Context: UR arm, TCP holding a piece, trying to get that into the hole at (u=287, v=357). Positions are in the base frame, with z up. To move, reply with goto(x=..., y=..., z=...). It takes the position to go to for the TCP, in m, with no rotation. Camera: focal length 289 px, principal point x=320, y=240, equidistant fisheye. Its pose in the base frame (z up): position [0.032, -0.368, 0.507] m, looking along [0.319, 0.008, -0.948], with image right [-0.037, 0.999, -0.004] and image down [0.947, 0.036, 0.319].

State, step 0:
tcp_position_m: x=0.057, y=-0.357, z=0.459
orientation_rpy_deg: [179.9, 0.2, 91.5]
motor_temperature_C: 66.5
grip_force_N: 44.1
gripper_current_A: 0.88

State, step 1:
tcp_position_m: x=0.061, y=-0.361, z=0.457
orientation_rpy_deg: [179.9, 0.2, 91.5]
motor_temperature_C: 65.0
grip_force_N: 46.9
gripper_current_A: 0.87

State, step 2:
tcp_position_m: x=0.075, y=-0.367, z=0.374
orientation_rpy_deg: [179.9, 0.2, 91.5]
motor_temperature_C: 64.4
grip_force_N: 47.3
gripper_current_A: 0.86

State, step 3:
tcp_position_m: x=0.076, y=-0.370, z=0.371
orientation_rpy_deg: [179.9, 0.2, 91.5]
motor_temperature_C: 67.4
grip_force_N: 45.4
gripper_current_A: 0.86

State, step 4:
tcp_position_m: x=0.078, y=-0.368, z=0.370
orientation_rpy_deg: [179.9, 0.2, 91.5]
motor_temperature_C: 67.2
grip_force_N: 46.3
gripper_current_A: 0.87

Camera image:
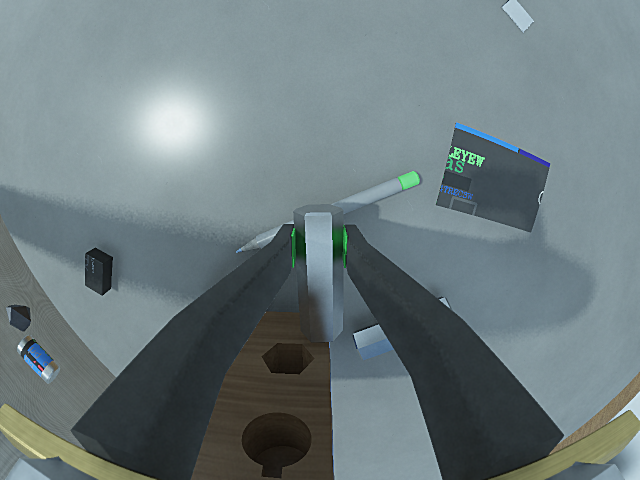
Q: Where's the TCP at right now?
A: x=0.078, y=-0.368, z=0.370

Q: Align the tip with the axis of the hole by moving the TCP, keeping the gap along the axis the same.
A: goto(x=0.078, y=-0.385, z=0.389)

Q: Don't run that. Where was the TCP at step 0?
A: x=0.057, y=-0.357, z=0.459
